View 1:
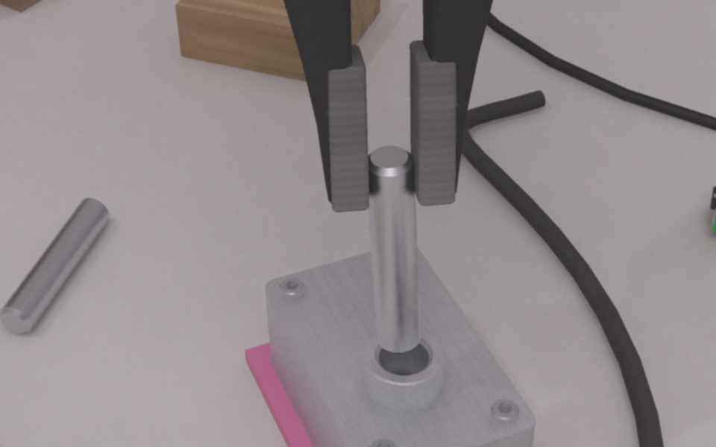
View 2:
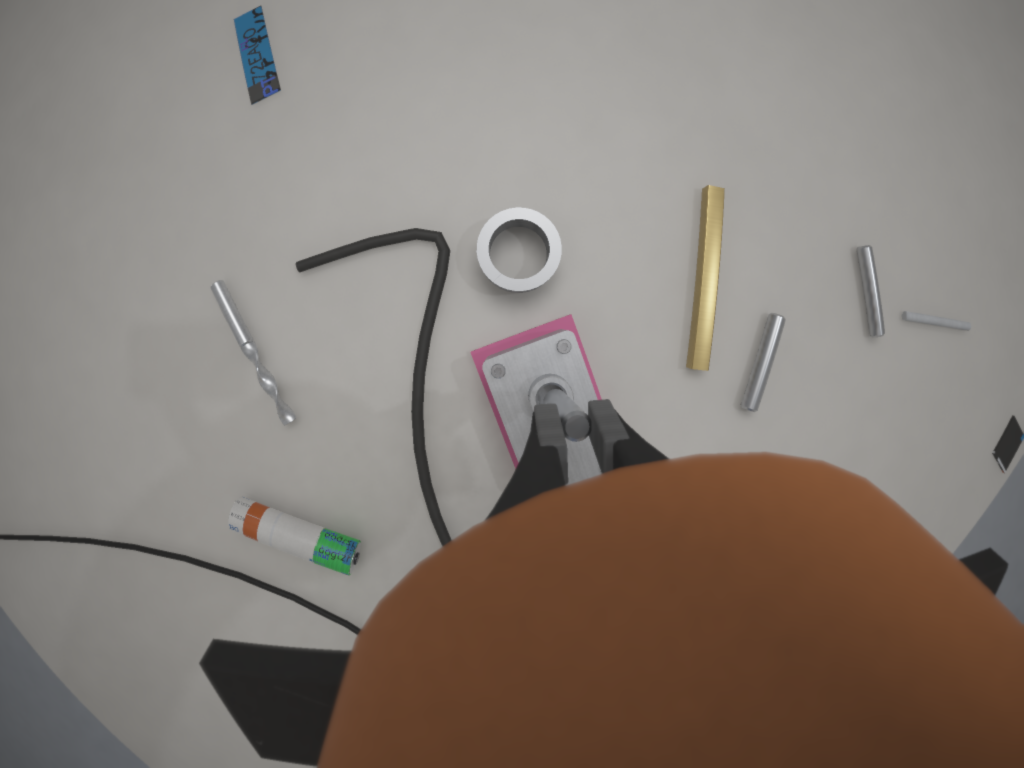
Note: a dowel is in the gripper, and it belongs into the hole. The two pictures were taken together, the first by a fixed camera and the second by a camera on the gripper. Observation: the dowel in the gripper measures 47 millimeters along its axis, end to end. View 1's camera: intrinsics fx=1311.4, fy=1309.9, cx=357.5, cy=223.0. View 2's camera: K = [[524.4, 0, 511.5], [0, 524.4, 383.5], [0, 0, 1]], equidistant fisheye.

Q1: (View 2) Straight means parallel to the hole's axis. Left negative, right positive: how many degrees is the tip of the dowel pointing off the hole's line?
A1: -3°

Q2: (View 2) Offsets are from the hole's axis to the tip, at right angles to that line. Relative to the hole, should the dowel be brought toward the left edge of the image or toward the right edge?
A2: It should be brought toward the left edge.

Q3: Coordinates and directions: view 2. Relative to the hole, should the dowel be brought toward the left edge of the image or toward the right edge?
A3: It should be brought toward the left edge.

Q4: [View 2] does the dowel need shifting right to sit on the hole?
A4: no
